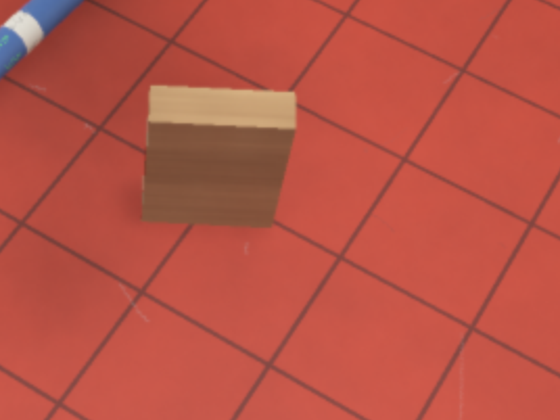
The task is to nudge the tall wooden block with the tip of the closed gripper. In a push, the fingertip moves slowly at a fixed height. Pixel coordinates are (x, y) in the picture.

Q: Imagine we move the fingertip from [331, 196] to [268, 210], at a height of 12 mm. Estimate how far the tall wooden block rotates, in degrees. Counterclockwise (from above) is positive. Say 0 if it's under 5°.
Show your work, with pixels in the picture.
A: In the picture, it goes mostly left.
The center of mass is at [214, 160]. Projected to the push's height, it's at [209, 190].
The push's line passes below the center of mass.
Pushing left, below the center of mass, turns it clockwise.
Answer: -13
